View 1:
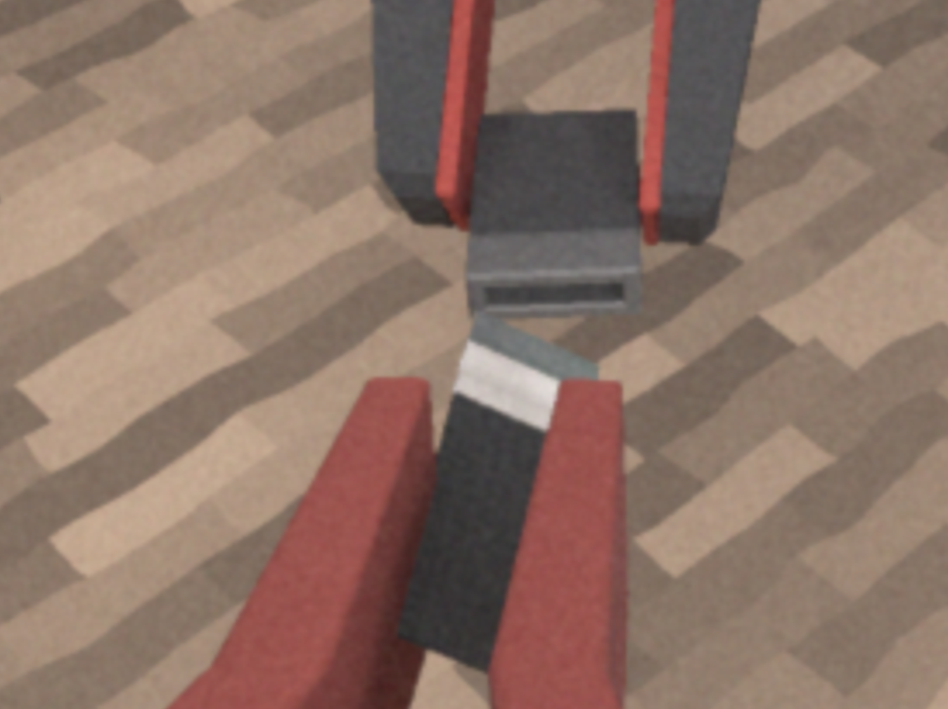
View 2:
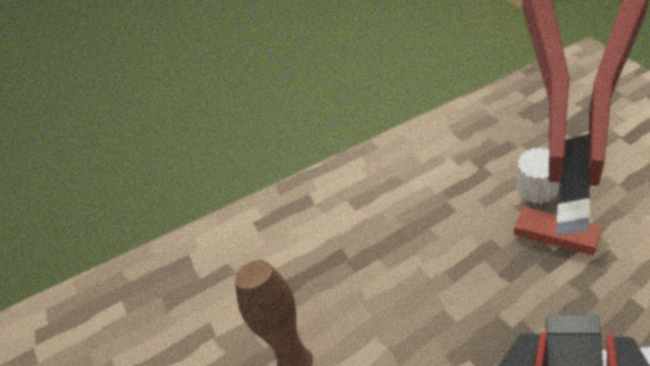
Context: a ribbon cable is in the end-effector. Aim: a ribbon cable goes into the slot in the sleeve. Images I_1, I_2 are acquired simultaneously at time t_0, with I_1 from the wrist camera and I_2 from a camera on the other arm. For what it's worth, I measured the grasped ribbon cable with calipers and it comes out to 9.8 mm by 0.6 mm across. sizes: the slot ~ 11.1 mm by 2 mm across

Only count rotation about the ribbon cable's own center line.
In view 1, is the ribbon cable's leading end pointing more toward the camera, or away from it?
Away

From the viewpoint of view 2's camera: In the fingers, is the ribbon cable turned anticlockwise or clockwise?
Anticlockwise

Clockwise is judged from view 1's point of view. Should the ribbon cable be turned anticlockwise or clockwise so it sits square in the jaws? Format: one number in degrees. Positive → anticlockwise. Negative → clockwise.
+29

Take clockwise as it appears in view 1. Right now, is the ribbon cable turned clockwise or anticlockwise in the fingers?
Clockwise

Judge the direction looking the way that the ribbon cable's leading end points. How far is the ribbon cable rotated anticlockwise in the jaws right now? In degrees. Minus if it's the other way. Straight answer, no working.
-29
